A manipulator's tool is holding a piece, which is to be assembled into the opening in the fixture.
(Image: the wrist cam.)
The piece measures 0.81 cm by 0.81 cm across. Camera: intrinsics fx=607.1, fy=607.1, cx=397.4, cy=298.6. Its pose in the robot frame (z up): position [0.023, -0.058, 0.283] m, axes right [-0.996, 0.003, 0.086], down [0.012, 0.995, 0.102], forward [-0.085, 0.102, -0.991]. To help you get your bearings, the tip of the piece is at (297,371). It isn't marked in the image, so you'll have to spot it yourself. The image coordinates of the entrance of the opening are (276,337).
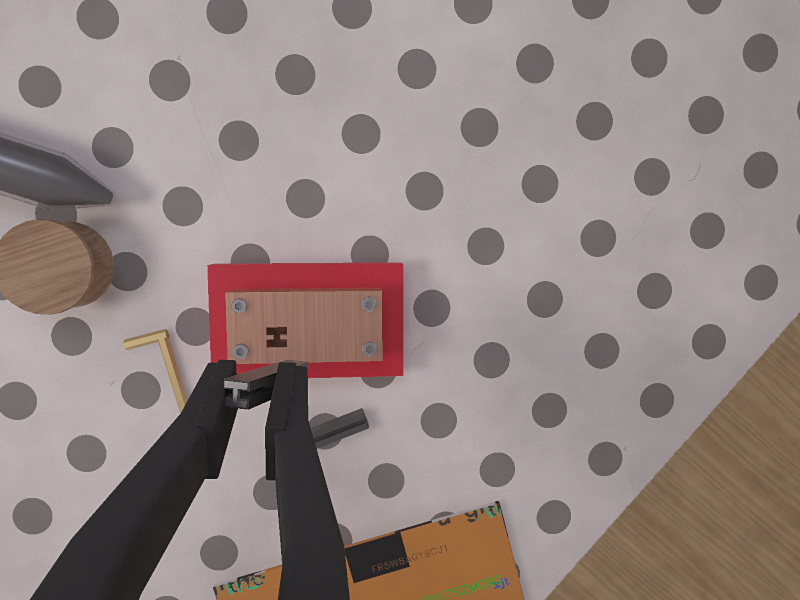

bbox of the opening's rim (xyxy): [266, 327, 287, 347]
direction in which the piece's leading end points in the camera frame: [0.21, -0.02, 0.98]
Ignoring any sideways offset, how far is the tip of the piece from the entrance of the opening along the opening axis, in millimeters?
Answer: Unclear from nearly end-on: roughly 18 to 44 mm. A look from the side would settle it.
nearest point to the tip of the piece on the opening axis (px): (265,354)
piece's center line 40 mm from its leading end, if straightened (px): (287,401)
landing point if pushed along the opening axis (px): (304,352)
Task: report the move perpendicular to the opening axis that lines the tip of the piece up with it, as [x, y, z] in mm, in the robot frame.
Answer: [11.4, -6.7, 0.0]
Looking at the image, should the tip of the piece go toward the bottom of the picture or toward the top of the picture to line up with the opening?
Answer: up
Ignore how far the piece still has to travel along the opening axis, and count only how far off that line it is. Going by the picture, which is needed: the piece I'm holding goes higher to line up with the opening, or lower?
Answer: higher
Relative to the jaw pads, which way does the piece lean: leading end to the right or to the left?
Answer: right
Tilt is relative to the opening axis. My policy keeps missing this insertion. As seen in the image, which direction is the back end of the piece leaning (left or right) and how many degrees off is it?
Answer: Left, 17 degrees
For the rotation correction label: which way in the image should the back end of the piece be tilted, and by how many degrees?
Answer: Right, 17°
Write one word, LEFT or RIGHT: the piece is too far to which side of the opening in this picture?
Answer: RIGHT
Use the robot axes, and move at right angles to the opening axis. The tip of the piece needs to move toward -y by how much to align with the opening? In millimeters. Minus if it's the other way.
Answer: 6.7
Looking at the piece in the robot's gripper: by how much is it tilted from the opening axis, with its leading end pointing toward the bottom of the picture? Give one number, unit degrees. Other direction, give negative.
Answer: 5
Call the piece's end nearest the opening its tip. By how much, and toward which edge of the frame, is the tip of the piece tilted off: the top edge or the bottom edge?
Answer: 5° toward the bottom edge
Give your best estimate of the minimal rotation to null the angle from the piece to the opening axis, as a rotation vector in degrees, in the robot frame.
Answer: [-5, -17, 0]
